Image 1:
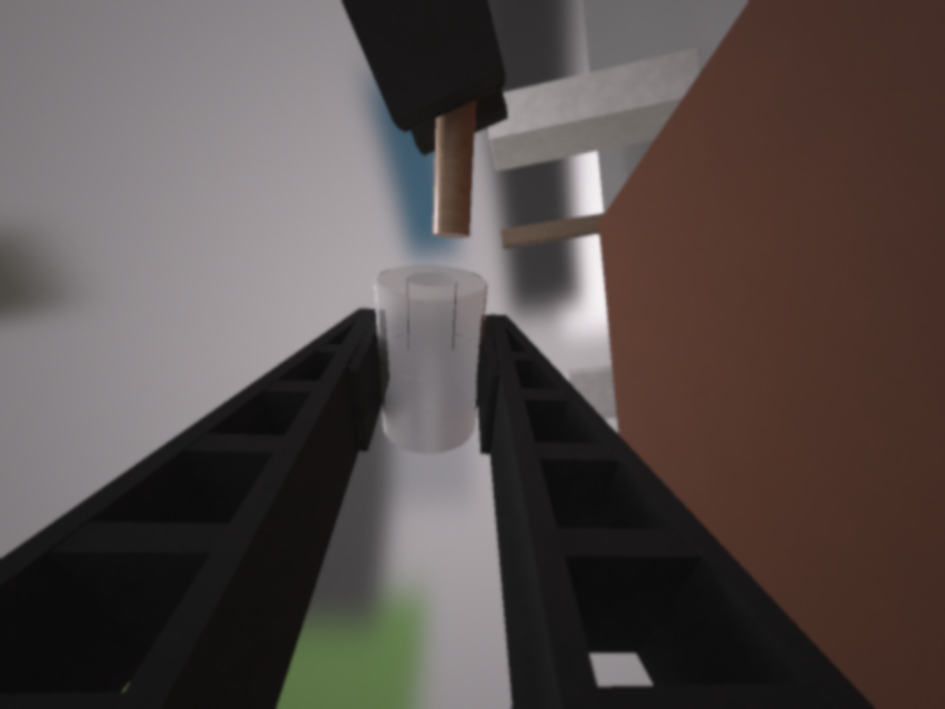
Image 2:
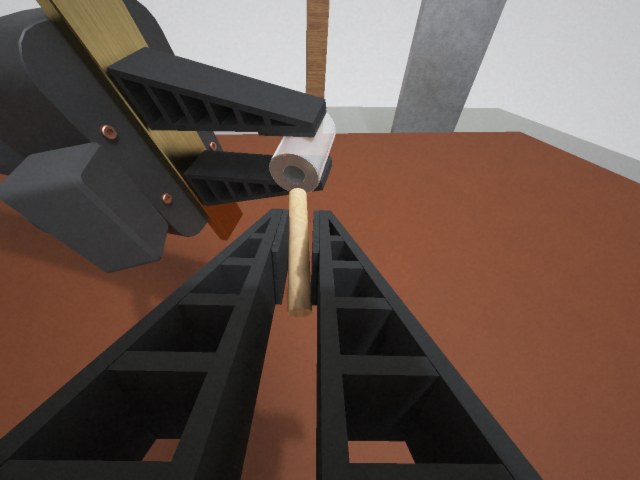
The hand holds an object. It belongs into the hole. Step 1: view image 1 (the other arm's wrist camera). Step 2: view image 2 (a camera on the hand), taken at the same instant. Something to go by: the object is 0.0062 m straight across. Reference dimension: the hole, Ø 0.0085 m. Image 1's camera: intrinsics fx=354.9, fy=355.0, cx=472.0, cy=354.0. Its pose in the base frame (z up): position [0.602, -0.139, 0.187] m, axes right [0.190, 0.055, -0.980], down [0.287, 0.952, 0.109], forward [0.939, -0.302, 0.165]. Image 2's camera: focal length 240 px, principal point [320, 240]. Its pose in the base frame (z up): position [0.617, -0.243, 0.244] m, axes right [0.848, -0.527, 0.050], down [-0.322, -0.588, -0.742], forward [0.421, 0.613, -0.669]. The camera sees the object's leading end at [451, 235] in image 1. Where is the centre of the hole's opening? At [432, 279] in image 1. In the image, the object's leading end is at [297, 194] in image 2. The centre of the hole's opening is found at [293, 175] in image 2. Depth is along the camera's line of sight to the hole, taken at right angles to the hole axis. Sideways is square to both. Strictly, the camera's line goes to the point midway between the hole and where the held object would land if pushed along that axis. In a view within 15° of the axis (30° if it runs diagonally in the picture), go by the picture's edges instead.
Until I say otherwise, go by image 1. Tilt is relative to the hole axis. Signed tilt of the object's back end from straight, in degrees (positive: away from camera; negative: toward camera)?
+17°
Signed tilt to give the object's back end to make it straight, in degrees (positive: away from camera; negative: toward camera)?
-17°
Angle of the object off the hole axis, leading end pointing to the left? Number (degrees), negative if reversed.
0
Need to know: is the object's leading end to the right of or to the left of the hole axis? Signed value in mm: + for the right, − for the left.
3.1
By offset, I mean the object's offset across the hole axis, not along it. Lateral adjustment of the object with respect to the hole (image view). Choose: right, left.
Left
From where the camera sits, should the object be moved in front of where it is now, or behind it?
in front
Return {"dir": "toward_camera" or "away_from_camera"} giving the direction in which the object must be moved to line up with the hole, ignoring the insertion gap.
{"dir": "toward_camera"}
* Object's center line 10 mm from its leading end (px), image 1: [453, 171]
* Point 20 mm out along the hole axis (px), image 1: [434, 142]
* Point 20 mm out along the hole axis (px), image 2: [276, 216]
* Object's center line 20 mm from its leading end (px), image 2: [298, 239]
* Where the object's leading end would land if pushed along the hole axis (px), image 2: [302, 182]
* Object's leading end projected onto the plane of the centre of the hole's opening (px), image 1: [450, 275]
